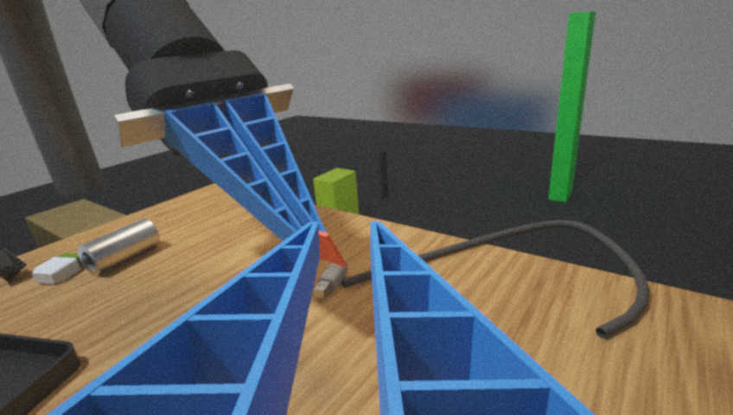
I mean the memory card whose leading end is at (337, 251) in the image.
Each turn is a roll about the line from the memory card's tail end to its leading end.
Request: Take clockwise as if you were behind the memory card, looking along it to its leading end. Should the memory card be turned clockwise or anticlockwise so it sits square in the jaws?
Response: anticlockwise
